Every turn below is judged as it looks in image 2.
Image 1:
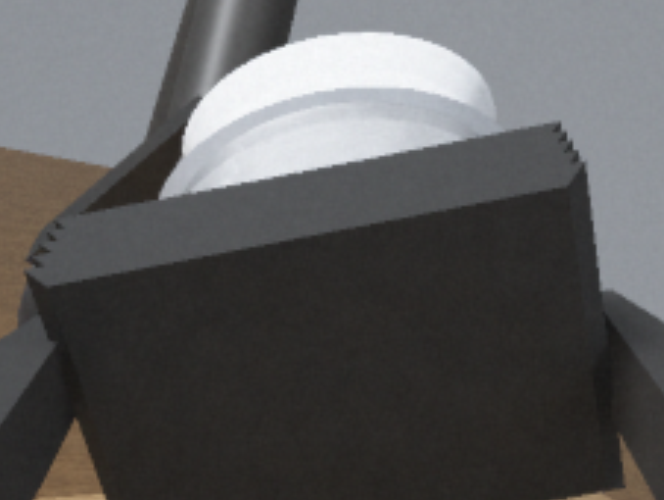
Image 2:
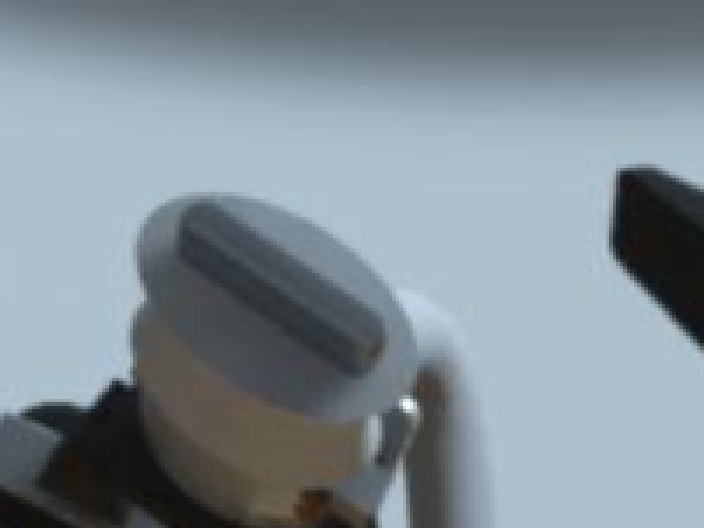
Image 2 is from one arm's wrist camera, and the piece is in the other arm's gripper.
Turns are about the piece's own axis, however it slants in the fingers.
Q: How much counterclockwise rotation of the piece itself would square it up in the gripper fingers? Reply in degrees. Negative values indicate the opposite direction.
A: 11

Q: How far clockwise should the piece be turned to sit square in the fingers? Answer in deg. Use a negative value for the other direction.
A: -11
